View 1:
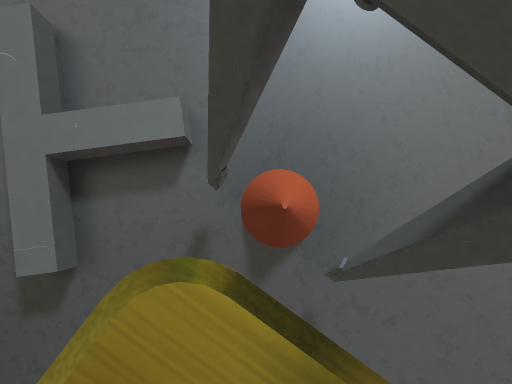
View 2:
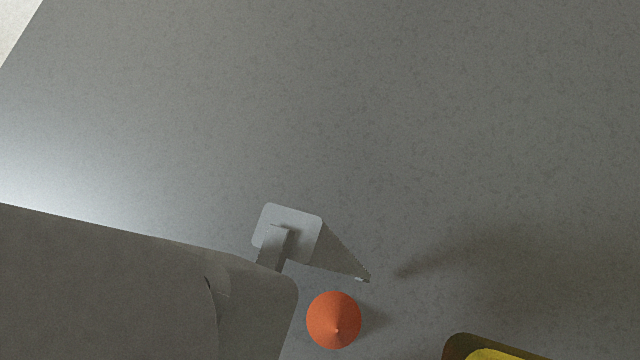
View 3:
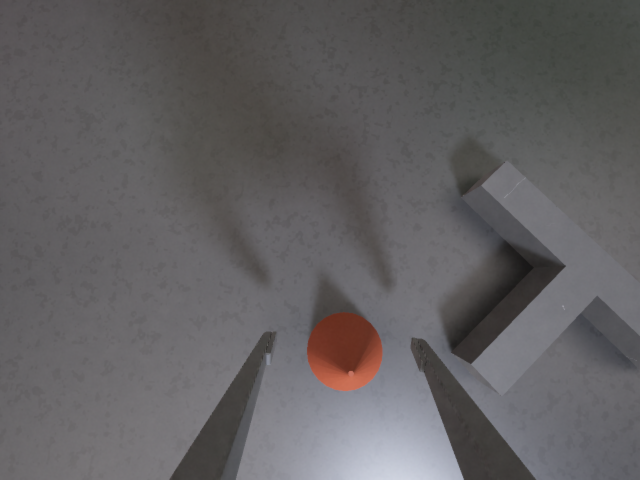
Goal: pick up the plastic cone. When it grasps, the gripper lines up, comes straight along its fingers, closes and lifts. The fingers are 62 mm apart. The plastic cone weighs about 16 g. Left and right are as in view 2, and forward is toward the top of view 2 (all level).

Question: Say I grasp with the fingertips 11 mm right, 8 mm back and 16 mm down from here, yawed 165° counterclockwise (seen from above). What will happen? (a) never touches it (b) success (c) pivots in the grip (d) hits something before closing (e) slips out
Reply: a
